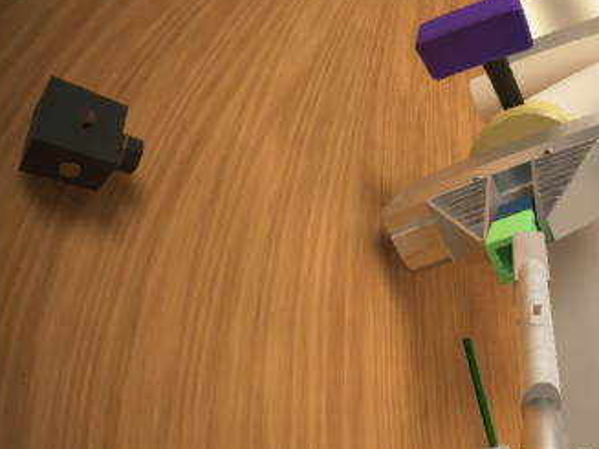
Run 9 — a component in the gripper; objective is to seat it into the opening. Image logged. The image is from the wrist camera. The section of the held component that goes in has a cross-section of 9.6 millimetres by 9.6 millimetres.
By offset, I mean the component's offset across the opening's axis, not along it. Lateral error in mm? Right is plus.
3 mm

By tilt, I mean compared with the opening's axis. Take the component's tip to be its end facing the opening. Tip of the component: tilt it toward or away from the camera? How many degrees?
Away, 14°

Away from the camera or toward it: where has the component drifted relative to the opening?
Toward it

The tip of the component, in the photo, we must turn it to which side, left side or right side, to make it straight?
right

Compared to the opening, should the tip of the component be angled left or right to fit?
Right.

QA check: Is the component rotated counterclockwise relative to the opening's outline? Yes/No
No

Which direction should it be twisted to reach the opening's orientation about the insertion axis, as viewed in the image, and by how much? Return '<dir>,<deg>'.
counterclockwise,22
